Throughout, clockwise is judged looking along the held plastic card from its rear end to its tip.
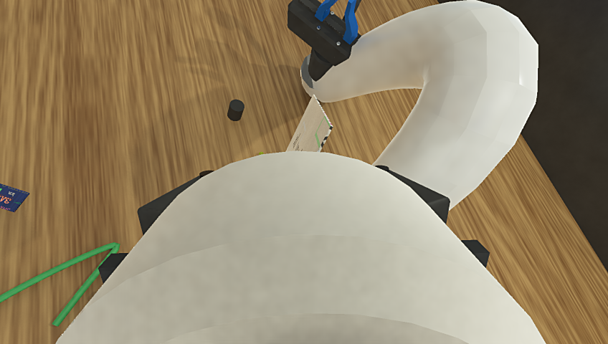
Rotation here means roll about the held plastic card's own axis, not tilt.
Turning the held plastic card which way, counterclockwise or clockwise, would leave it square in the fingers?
counterclockwise
